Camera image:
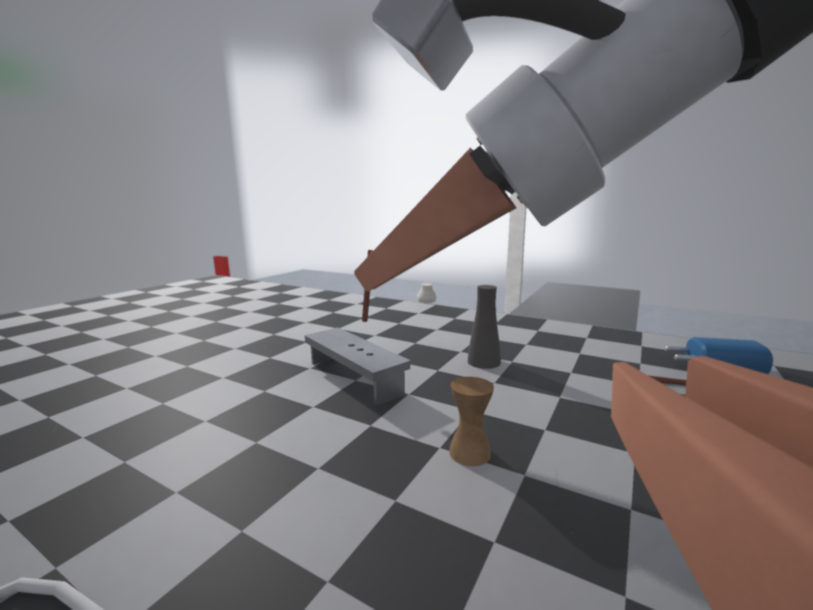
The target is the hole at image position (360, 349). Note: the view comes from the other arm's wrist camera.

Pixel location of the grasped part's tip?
(364, 321)
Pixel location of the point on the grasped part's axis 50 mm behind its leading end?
(370, 252)
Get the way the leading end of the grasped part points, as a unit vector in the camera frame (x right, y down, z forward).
[-0.12, 0.93, 0.36]
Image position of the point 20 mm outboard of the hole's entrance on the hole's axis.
(359, 323)
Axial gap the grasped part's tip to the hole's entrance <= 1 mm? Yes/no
no
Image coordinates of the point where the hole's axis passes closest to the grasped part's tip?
(359, 320)
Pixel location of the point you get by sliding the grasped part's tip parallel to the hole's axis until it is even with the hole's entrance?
(365, 350)
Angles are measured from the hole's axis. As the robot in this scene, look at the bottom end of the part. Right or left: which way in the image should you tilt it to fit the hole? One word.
right
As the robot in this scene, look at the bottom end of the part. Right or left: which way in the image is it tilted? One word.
left
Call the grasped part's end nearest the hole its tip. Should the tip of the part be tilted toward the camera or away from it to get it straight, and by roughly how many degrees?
Toward the camera, 7°
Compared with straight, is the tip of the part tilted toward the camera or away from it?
The tip is tilted 7° away from the camera.
